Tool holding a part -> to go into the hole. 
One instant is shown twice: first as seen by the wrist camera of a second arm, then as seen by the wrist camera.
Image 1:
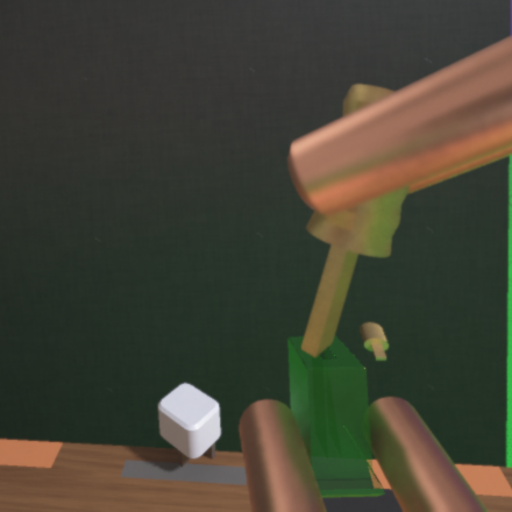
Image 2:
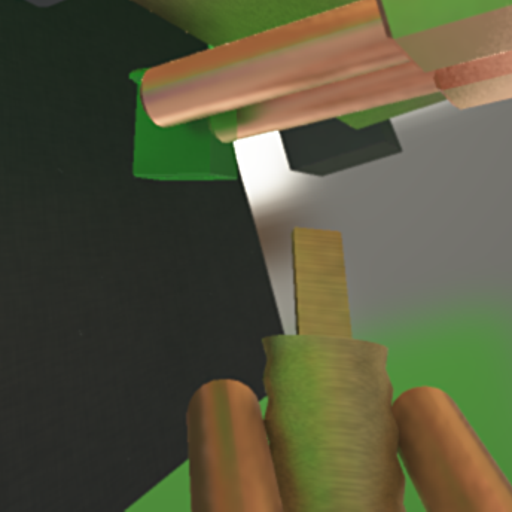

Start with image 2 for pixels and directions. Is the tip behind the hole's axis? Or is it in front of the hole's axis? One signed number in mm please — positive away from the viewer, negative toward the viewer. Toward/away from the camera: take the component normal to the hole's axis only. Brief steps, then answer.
Image 2: tip at (315, 231), hole at (185, 178)
Image 1: tip at (316, 346), hole at (323, 350)
Let g be the gap along the axis, d the offset away from image 2's camera, and s the offset to the right in image 2
s ≈ 27.4 mm
In image 2 it looks 9.6 mm out along the axis: 1.0 g + 0.07 d - 0.01 s = 9.6
In image 1 it looks -1.1 mm across the axis (right is positive): -0.98 d - 0.18 s = -1.1
Solving: g = 10.1 mm, d = -3.9 mm
So: -3.9

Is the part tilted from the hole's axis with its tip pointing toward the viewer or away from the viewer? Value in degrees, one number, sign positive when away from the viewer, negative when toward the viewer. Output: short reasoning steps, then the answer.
If it were straight, the part would be seen about 90° from end-on
It's seen about 71° from end-on
Its tail end leans 90 - 71 = 19° toward the viewer, so its tip points away from the viewer
So: +19

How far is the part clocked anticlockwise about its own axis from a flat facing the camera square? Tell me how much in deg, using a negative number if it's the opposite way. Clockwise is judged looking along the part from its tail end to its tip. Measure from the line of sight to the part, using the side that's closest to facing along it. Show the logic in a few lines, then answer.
Across its tip, its midline runs from (293, 229) to (338, 233)
Square to the camera, that would run from (293, 231) to (339, 231)
So it's rolled about 14° clockwise
So: -14

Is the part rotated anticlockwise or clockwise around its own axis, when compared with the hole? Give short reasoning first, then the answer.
Across its tip, its midline runs from (293, 229) to (338, 233)
Matched to the hole, that would run from (294, 233) to (337, 228)
So it's rolled about 34° clockwise
So: Clockwise
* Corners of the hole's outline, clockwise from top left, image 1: (310, 342), (324, 342), (337, 358), (322, 359)
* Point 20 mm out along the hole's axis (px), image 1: (318, 260)
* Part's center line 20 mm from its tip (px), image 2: (324, 344)
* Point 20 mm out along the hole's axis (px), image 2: (182, 279)
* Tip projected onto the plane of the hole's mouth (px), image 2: (312, 179)
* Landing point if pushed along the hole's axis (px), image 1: (320, 407)

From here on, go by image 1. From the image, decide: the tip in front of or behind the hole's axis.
In front
